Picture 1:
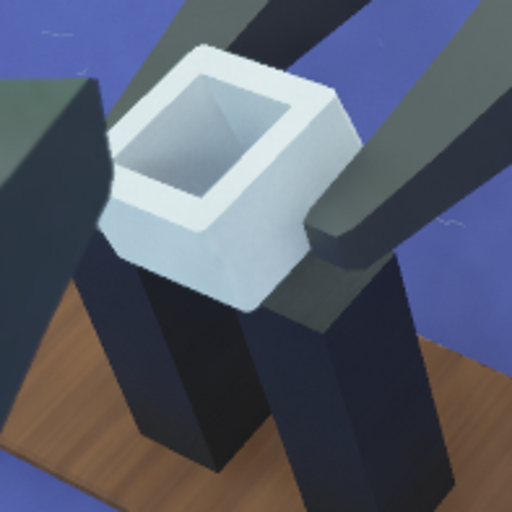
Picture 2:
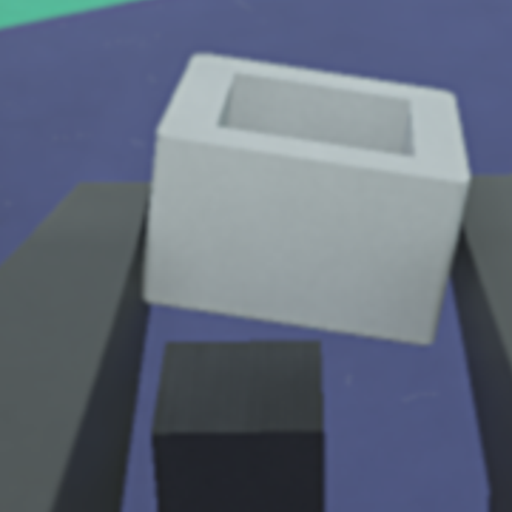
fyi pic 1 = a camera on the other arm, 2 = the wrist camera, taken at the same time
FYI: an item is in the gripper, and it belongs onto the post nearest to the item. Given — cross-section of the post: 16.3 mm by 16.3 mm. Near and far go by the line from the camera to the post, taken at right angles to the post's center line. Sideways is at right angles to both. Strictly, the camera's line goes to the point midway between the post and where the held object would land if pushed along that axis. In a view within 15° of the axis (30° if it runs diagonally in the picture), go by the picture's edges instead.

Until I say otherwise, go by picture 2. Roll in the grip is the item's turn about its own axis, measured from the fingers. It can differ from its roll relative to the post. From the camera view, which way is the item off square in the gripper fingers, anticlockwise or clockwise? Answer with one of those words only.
clockwise

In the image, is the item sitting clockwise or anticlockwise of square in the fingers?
clockwise

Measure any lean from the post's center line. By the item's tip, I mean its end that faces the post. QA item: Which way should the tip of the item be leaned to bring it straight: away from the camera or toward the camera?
The tip should be leaned 4° away from the camera.

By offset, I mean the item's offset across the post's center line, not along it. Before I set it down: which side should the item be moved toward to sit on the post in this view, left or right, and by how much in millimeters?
Left, 5.7 millimeters

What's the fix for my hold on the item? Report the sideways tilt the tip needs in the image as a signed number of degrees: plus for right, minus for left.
9°

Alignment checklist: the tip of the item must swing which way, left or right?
right

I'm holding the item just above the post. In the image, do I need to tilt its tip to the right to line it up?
Yes

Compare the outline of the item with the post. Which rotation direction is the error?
Clockwise

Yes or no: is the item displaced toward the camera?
No
